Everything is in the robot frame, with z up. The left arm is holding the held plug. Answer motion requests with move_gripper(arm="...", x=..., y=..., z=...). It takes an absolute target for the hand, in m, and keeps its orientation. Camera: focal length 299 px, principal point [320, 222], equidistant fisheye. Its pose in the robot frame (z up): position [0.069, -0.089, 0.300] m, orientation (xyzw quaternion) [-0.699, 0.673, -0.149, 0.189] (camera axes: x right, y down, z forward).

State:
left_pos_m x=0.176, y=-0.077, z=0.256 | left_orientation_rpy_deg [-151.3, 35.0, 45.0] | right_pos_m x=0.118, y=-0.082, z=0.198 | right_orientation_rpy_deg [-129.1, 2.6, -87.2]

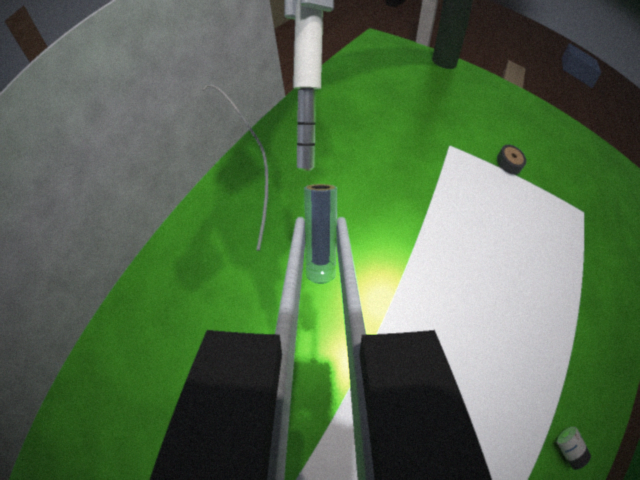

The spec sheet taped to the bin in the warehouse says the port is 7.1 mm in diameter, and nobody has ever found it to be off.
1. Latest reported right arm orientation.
[-129.1, 2.6, -87.2]
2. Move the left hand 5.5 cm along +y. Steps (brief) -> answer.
Now at x=0.176, y=-0.077, z=0.256
Move by x=0.000, y=0.055, z=0.000
x: 0.176 + 0.000 = 0.176
y: -0.077 + 0.055 = -0.022
z: 0.256 + 0.000 = 0.256
=> move_gripper(arm="left", x=0.176, y=-0.022, z=0.256)
